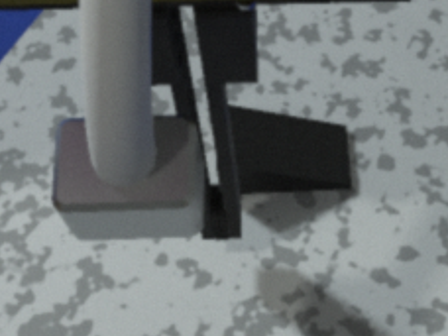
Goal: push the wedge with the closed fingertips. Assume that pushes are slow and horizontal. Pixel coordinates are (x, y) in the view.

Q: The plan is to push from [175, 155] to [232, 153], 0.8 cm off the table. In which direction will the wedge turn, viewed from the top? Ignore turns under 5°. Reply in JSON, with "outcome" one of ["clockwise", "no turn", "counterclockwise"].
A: {"outcome": "no turn"}
